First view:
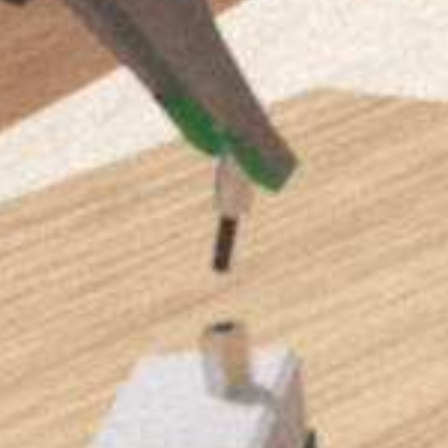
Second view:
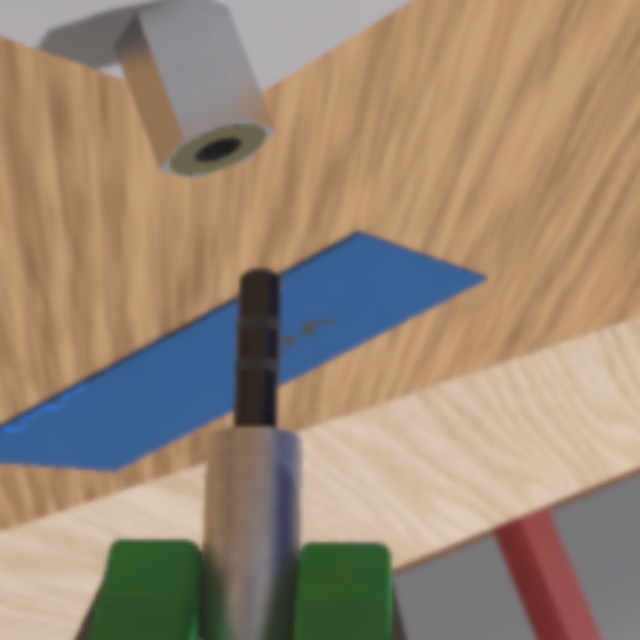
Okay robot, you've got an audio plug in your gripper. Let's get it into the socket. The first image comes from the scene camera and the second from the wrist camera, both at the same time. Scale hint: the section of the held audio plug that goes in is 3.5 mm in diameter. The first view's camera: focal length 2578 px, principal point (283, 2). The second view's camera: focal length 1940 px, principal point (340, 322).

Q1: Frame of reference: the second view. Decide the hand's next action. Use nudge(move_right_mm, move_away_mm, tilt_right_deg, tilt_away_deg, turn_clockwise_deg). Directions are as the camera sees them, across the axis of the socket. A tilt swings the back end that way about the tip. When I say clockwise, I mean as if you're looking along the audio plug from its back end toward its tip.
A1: nudge(0.3, -0.7, 21, 4, 0)
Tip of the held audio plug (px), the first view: (220, 270)
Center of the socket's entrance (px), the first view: (223, 327)
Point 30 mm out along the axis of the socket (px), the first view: (204, 173)
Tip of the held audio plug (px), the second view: (260, 273)
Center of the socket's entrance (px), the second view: (217, 149)
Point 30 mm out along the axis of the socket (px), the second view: (345, 484)
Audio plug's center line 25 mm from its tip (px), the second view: (250, 577)
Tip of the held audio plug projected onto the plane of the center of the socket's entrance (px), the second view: (215, 154)
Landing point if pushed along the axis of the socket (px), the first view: (227, 326)
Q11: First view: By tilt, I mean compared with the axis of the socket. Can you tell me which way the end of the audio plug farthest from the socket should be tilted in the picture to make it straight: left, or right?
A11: Left
